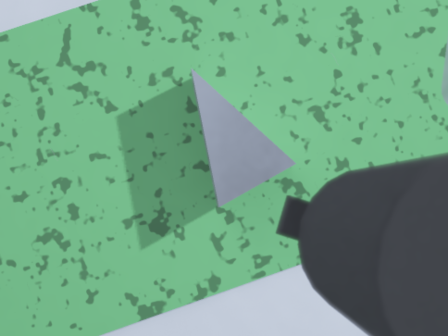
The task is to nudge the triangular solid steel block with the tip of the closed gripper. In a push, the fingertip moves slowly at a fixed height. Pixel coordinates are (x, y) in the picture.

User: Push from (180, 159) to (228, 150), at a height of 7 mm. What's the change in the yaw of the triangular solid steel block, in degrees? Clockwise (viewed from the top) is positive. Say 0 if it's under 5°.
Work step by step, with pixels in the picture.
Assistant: In the picture, it goes mostly right.
The center of mass is at (233, 147).
The push's line passes through the center of mass.
Pushing right, through the center of mass, slides it with almost no turn.
Answer: 0
